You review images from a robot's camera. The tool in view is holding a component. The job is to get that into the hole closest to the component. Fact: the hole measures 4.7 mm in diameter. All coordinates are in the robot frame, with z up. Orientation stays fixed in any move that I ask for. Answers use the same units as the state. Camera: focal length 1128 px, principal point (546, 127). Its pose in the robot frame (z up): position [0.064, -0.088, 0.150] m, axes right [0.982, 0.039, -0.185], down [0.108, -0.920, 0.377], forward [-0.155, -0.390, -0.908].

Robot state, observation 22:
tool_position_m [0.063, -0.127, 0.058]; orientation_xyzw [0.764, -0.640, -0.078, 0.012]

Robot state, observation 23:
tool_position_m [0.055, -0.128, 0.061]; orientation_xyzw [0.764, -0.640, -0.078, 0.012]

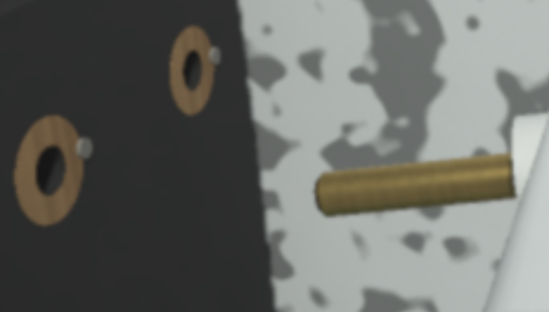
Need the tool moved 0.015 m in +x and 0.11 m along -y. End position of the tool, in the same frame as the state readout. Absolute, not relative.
[0.070, -0.238, 0.061]
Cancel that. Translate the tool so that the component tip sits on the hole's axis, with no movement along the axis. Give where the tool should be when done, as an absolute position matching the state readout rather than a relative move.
[0.055, -0.128, 0.061]
